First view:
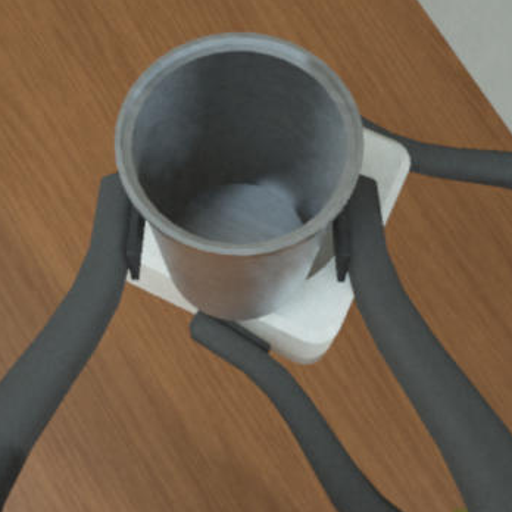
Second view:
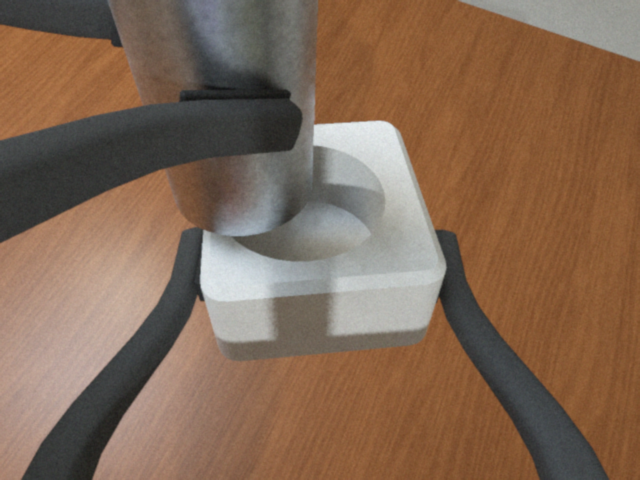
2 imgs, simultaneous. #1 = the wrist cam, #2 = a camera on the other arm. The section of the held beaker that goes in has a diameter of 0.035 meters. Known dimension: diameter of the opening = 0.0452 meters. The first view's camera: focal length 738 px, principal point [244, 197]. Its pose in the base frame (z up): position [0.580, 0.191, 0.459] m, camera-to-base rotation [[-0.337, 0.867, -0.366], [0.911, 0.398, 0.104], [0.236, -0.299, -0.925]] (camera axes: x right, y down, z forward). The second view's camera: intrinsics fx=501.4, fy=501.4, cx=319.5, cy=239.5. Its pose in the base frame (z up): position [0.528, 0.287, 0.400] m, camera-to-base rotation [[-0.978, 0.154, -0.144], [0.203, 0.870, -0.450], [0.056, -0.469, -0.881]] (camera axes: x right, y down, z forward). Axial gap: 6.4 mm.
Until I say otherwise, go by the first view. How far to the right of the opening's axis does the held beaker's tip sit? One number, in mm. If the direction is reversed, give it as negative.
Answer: -4.8

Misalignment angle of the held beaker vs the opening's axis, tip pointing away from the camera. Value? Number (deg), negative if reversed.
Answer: 0

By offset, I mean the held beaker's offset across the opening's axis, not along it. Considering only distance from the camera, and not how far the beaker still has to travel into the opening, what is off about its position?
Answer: It is too close to the camera

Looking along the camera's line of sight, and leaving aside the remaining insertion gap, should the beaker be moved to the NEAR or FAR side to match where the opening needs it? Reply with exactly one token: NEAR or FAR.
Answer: FAR

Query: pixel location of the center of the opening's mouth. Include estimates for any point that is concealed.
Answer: [260, 205]

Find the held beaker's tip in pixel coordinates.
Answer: [238, 248]

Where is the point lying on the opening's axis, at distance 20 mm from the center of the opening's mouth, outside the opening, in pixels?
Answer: [262, 172]

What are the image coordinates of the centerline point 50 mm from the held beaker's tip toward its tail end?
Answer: [239, 157]

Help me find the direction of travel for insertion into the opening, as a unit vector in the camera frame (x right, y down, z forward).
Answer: [-0.01, 0.39, 0.92]

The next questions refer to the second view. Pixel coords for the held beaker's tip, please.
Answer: [243, 185]

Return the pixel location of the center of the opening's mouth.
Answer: [301, 196]

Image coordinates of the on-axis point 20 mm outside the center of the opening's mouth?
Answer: [299, 135]

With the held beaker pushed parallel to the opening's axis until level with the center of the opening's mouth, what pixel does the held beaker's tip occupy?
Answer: [246, 203]

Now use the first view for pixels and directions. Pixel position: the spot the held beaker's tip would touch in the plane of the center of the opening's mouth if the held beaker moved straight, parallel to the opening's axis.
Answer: [238, 256]

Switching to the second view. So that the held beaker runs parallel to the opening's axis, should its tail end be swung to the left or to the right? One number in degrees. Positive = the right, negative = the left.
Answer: 0
